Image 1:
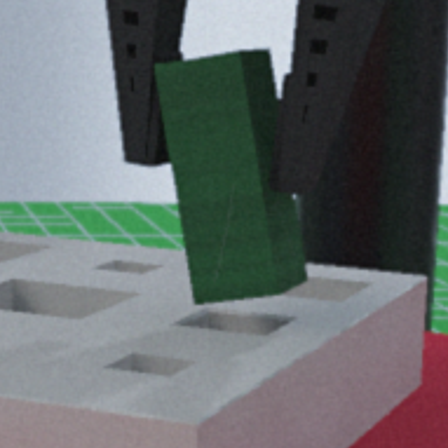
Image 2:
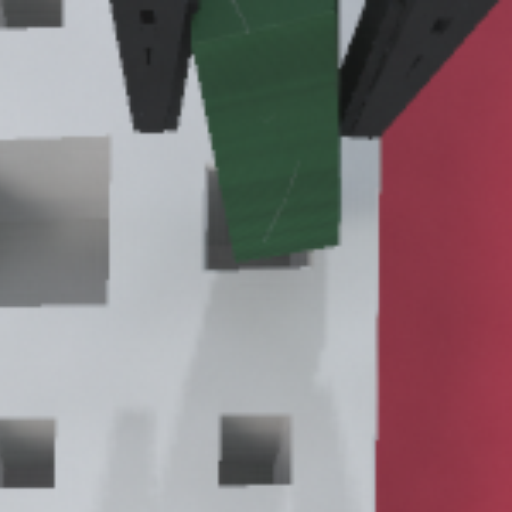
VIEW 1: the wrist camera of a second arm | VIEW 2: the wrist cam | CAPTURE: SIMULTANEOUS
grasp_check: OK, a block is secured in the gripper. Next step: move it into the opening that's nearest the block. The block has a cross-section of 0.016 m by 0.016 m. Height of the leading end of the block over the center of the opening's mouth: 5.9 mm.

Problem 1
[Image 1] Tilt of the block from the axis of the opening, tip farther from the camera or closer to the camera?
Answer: Closer
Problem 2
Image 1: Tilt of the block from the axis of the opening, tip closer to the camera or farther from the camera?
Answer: Closer
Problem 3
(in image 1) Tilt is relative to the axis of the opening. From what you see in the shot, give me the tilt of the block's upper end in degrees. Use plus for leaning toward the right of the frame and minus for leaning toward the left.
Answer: -11.8°
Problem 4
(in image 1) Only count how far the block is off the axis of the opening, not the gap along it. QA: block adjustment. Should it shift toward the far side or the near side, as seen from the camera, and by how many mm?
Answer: Far side, 3.5 mm
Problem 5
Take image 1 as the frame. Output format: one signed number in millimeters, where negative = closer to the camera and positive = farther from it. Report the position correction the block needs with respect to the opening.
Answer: 3.5
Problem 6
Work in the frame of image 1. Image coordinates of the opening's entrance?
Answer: (235, 320)
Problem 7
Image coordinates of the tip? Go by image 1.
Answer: (252, 293)
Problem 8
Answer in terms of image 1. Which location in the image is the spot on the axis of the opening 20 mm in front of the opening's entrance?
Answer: (240, 211)
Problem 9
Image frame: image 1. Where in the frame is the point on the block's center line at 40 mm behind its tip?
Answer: (215, 70)
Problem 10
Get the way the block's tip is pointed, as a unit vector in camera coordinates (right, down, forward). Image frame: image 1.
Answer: [0.16, 0.98, 0.09]
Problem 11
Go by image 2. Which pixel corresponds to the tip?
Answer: (287, 204)
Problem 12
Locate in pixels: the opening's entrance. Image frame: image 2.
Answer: (259, 215)
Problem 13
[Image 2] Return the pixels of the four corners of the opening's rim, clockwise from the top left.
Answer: (208, 166), (311, 163), (309, 264), (207, 267)
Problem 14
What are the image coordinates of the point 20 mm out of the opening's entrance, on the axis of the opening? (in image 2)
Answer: (277, 122)
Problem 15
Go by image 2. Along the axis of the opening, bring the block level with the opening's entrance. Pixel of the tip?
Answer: (281, 228)
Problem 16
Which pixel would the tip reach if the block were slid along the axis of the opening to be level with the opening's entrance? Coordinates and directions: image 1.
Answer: (250, 325)
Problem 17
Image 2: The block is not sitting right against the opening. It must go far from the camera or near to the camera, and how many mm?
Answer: Far from the camera, by 1.6 mm.
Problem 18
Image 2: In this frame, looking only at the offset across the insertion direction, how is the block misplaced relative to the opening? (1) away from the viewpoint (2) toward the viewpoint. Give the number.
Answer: 2
